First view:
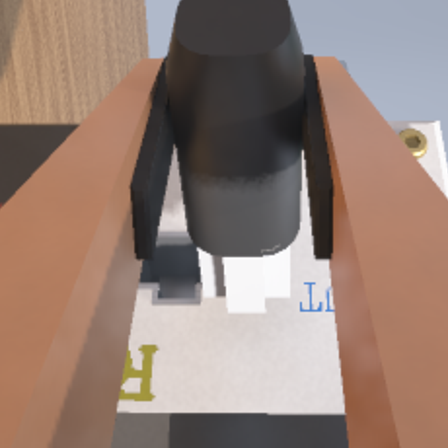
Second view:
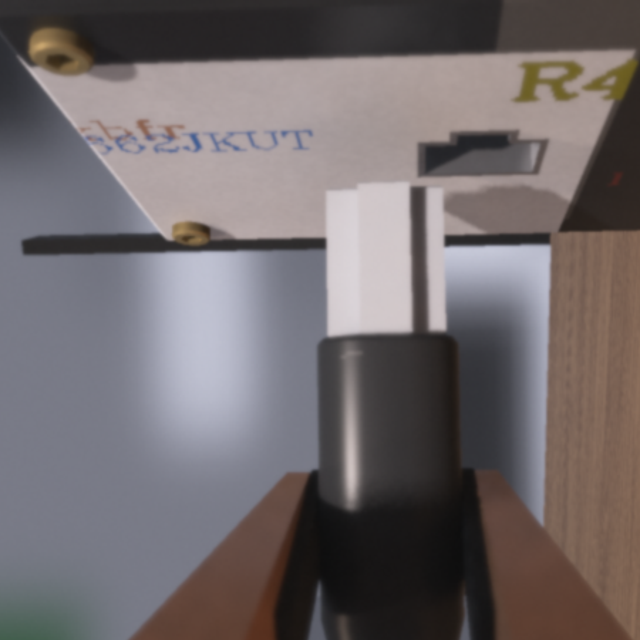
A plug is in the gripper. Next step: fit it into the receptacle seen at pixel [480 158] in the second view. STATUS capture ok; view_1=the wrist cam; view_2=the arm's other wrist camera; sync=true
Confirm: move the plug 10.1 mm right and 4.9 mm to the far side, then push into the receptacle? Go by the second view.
No. Swing the plug's tail end 8 degrees to the near side, pivoting on its tip. Then make that move, and guide it straight in.
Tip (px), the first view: [246, 274]
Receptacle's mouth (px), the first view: [178, 259]
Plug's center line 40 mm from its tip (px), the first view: [236, 76]
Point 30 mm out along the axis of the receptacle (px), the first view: [157, 157]
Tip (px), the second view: [385, 195]
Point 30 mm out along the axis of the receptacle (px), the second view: [488, 431]
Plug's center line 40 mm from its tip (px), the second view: [392, 587]
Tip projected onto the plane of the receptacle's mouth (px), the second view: [385, 141]
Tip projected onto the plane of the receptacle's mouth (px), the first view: [247, 291]
